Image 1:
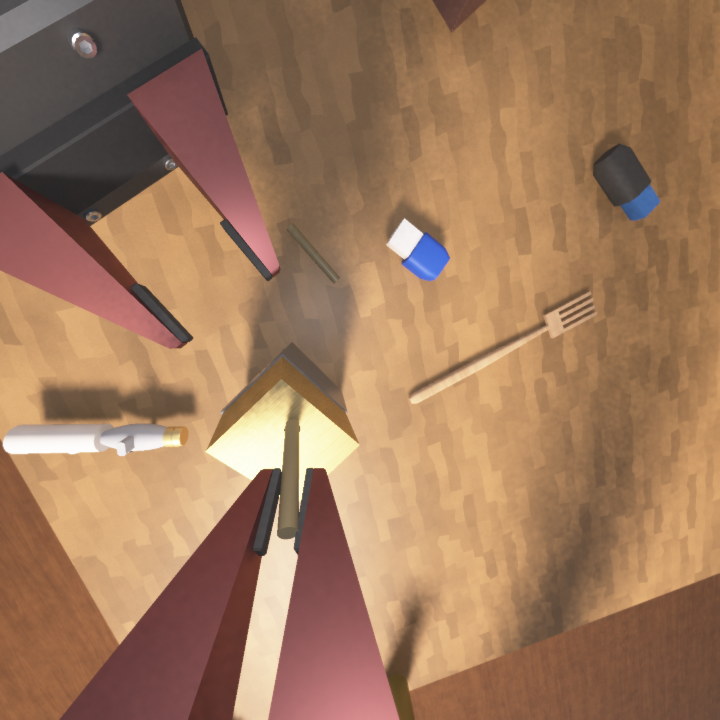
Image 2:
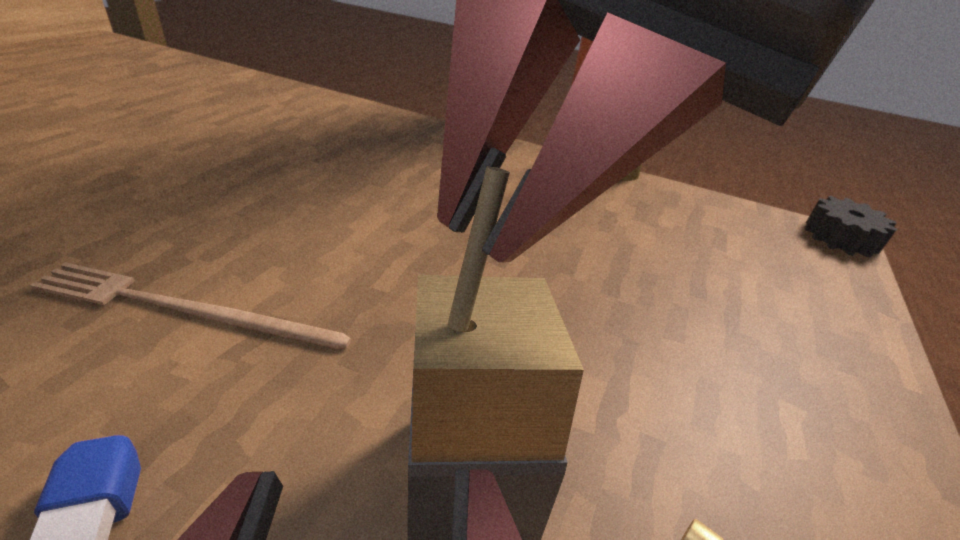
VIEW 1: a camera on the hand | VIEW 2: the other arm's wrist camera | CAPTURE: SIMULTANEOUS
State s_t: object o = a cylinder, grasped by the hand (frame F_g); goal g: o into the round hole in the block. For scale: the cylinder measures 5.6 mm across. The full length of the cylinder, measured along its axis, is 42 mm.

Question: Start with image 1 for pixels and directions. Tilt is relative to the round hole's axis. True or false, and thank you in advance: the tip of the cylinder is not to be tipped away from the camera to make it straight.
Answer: False
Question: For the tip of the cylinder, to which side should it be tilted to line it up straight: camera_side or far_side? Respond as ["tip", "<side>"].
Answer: ["tip", "far_side"]
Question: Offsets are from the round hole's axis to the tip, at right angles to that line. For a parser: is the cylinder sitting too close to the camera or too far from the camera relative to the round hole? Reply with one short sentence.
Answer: It is too close to the camera.
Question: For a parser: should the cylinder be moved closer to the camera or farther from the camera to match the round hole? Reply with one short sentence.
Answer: It should be moved farther from the camera.
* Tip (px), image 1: (292, 424)
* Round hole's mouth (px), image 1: (292, 429)
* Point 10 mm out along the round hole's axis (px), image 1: (293, 444)
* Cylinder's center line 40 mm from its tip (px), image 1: (288, 527)
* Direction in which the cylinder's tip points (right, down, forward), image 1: [-0.18, -0.48, 0.86]
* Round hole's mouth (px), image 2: (464, 325)
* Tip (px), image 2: (457, 326)
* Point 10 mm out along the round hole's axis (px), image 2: (467, 292)
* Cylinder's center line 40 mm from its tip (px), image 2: (496, 176)
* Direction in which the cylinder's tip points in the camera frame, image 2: [-0.24, 0.91, 0.34]
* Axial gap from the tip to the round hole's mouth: 1 mm
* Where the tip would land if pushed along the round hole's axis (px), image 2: (457, 329)
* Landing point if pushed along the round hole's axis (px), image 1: (292, 423)
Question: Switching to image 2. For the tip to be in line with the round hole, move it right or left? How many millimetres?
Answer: Right, 2 mm
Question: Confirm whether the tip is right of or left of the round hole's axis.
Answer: Left
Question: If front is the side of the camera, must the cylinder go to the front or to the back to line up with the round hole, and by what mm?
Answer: To the back, 2 mm.
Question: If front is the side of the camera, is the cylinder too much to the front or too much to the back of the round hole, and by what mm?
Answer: Too much to the front, 2 mm.
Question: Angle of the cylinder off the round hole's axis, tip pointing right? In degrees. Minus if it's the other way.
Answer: -9
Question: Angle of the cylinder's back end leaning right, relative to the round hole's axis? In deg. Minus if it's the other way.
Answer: 9
